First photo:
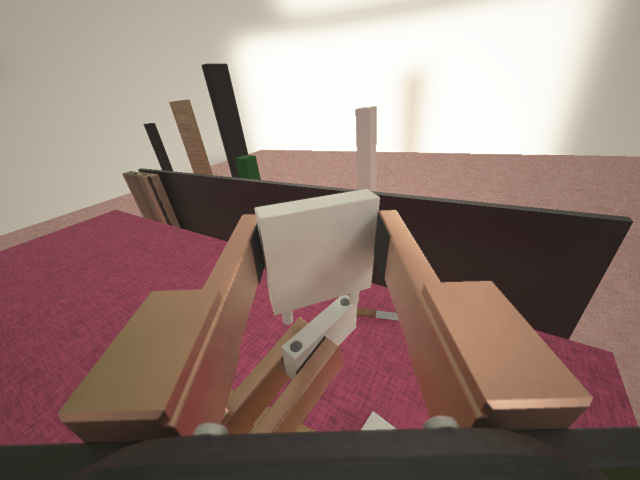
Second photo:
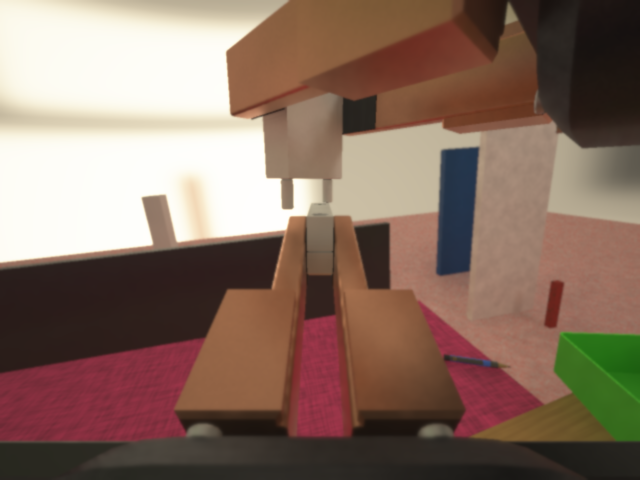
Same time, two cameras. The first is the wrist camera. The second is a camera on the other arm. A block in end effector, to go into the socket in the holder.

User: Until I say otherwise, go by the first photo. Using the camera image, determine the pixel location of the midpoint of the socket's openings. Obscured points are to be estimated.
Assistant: (322, 322)

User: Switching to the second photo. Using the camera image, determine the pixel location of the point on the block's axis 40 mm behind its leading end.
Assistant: (309, 119)

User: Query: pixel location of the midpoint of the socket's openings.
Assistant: (319, 208)

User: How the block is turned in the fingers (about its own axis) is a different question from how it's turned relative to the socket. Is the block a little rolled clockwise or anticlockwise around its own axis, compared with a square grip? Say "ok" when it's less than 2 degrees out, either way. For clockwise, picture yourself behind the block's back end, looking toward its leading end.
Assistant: anticlockwise

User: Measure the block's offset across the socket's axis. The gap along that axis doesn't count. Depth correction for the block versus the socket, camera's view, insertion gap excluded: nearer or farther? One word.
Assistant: nearer

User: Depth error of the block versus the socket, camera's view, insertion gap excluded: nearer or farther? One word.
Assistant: farther

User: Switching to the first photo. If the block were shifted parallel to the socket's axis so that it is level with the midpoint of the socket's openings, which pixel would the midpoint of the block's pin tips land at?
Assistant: (322, 312)

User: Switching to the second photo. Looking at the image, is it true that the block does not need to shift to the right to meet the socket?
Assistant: No

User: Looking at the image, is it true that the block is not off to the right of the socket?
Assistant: Yes

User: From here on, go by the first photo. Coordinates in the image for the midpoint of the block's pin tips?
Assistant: (322, 311)

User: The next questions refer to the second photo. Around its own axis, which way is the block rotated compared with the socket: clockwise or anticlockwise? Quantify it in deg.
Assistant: clockwise, 27 degrees

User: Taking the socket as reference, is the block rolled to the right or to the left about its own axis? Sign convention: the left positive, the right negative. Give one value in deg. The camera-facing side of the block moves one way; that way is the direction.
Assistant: 27

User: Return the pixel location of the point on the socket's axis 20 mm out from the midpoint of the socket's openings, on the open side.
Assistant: (319, 165)

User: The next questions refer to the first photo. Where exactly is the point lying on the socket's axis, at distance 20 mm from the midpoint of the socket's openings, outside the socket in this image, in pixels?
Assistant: (321, 295)

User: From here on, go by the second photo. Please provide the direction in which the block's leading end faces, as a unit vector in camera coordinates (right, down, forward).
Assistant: [0.00, 0.97, 0.23]

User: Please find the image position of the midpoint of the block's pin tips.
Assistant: (310, 205)

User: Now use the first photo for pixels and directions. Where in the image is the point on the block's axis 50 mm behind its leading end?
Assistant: (319, 236)

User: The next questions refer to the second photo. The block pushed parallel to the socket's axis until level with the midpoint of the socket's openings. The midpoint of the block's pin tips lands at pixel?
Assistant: (310, 207)
